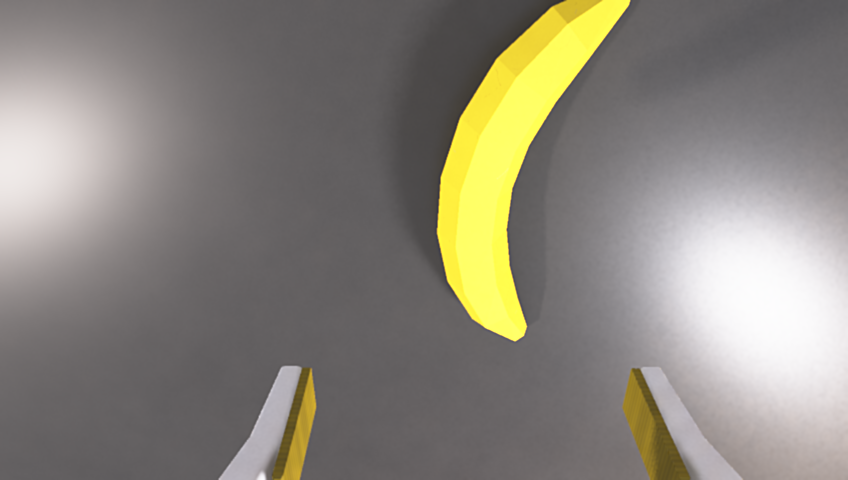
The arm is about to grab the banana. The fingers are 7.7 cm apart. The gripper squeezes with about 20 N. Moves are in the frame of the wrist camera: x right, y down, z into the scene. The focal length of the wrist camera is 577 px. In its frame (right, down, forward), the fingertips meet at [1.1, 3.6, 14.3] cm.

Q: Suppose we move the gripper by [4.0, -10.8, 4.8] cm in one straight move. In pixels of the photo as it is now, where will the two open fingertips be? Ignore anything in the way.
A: [463, 24] and [696, 24]

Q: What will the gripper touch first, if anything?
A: Nothing
